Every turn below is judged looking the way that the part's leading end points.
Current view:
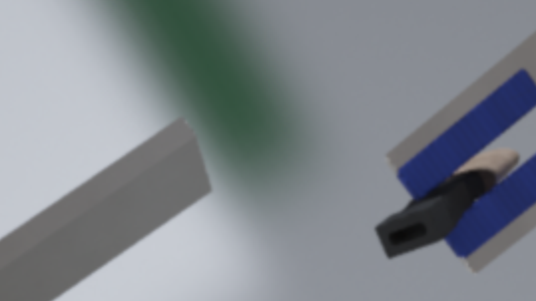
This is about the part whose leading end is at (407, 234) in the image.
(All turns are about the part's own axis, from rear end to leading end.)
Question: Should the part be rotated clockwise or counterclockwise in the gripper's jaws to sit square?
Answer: clockwise
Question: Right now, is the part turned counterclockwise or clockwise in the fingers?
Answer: counterclockwise
